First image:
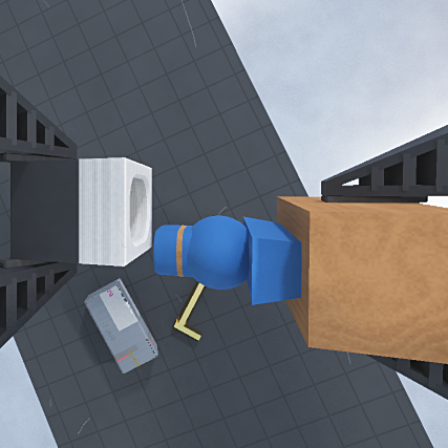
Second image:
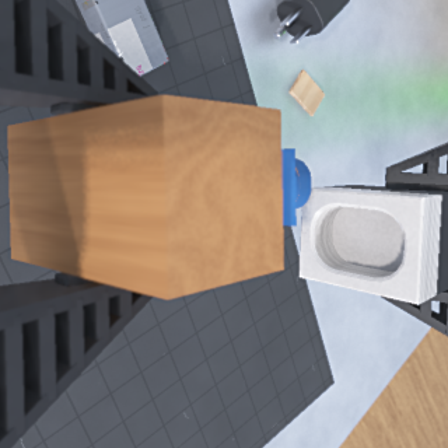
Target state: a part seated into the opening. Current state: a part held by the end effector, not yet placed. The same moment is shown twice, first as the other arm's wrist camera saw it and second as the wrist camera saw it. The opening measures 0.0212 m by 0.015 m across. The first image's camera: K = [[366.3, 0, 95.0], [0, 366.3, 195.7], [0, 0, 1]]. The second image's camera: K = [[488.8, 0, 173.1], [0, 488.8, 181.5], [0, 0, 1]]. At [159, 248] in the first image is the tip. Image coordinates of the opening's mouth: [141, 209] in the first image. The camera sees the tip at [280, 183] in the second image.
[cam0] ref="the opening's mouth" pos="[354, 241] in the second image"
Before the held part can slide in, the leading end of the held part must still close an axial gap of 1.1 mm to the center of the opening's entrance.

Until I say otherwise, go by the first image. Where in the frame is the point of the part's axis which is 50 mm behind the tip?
[365, 258]

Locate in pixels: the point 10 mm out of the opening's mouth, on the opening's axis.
[183, 210]

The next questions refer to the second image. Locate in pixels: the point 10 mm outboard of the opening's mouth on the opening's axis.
[331, 246]

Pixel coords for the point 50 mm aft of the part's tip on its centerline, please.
[118, 191]

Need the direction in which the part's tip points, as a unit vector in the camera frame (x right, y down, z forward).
[0.73, -0.03, 0.68]

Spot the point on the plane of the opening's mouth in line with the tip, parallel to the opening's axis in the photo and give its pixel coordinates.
[282, 183]

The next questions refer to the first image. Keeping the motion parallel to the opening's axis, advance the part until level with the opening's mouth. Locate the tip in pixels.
[155, 248]

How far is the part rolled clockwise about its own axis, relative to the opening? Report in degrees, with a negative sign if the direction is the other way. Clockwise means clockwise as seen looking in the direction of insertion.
-3

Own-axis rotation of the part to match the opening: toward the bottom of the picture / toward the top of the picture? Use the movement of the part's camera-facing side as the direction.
Up

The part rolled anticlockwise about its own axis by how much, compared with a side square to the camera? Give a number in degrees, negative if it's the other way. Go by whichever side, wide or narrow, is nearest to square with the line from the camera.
12

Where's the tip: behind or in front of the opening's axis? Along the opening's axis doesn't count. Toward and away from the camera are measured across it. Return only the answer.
Behind

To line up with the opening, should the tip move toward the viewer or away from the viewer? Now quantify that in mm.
Toward, 21 mm

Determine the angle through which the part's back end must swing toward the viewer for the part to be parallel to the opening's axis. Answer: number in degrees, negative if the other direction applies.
0

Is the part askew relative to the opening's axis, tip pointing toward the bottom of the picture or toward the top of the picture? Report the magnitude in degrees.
0°

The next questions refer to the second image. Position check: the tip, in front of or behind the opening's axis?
Behind

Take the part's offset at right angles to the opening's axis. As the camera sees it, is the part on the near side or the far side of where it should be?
the far side

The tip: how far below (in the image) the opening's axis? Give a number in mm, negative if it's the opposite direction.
-16

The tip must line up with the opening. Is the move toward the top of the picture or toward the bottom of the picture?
Down
